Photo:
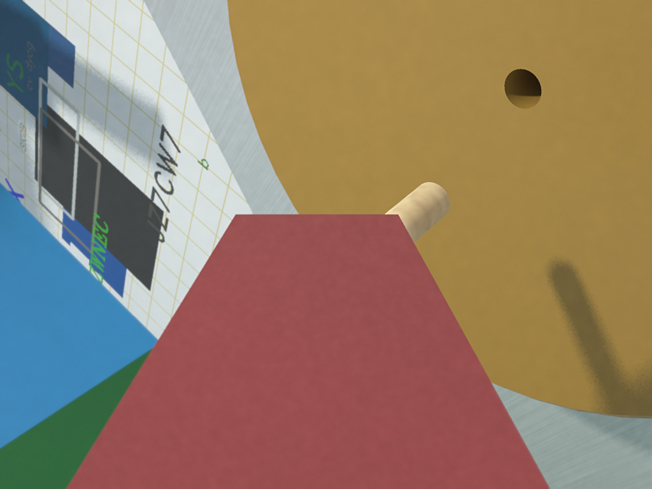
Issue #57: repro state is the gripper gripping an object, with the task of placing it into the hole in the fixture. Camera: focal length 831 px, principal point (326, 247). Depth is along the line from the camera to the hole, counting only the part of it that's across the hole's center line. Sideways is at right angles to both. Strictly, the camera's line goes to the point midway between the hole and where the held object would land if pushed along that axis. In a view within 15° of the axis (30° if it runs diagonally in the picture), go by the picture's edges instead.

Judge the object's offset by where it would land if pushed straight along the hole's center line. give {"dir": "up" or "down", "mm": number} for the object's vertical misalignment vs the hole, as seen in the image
{"dir": "down", "mm": 5.3}

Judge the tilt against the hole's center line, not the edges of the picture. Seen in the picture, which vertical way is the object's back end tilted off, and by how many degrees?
Down, 3°

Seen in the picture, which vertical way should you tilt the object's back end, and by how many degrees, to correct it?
Up, 3°

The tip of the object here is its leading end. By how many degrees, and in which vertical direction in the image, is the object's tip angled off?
3° up

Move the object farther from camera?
No

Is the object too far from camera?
Yes

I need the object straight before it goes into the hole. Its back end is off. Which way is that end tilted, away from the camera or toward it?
Toward the camera.
